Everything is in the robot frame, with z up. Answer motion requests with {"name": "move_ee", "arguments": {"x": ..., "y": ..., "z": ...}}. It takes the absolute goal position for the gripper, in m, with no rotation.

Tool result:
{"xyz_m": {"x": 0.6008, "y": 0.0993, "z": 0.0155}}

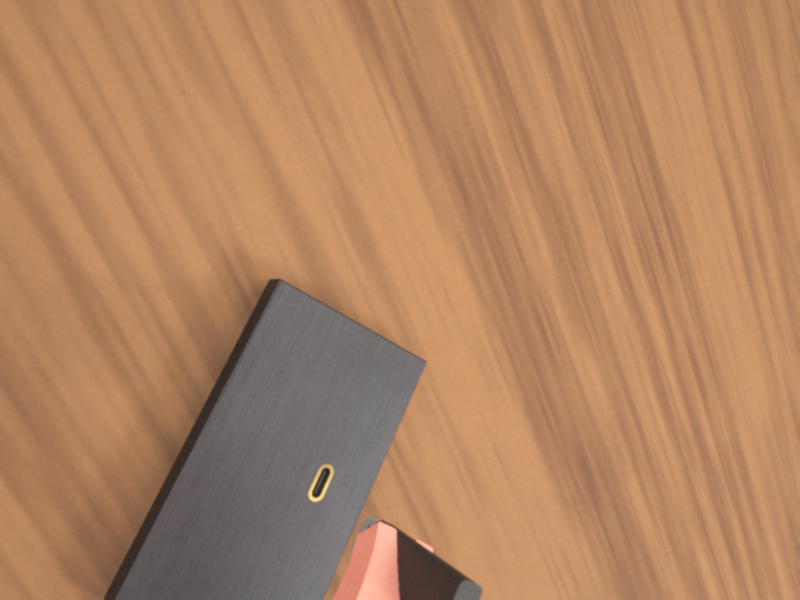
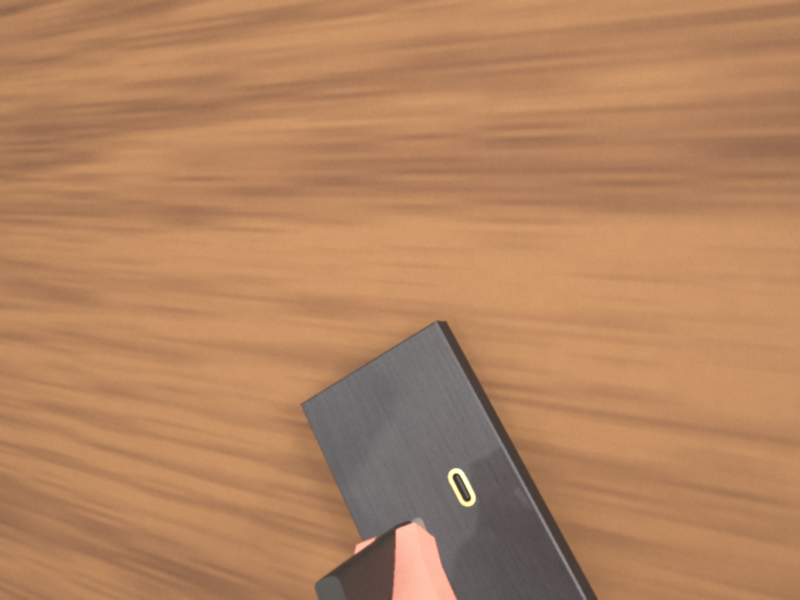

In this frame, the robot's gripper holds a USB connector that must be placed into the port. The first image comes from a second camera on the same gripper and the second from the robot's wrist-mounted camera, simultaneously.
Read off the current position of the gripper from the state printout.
{"x": 0.6008, "y": 0.0993, "z": 0.0155}
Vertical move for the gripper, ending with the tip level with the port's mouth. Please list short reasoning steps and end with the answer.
Now at {"x": 0.6008, "y": 0.0993, "z": 0.0155}
Move by {"x": 0.0000, "y": 0.0000, "z": -0.0305}
x: 0.6008 + 0.0000 = 0.6008
y: 0.0993 + 0.0000 = 0.0993
z: 0.0155 - 0.0305 = -0.0150
Answer: {"name": "move_ee", "arguments": {"x": 0.6008, "y": 0.0993, "z": -0.0150}}
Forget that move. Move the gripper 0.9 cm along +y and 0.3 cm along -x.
{"name": "move_ee", "arguments": {"x": 0.5978, "y": 0.1083, "z": 0.0155}}
